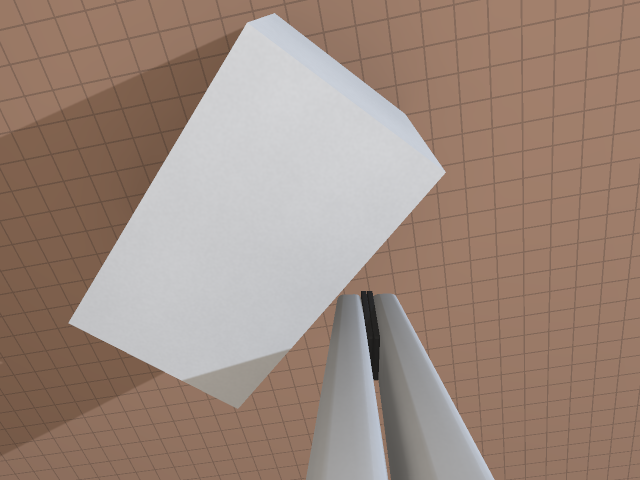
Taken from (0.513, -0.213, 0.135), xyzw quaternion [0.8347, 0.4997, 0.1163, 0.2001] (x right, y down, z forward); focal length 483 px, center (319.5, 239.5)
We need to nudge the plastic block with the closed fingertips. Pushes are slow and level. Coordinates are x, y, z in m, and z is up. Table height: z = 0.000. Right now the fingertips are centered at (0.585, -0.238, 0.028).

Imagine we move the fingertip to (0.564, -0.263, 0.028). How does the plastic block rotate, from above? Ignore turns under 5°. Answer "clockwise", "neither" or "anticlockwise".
clockwise
